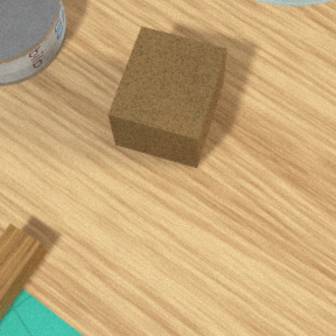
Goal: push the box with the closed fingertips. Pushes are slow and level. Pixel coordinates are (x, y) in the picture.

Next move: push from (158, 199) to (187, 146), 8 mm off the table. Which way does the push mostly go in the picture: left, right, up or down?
up

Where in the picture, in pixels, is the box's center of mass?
(169, 98)

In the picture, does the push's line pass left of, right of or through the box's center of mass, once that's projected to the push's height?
Right of it

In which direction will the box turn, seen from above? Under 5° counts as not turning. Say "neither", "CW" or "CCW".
CCW
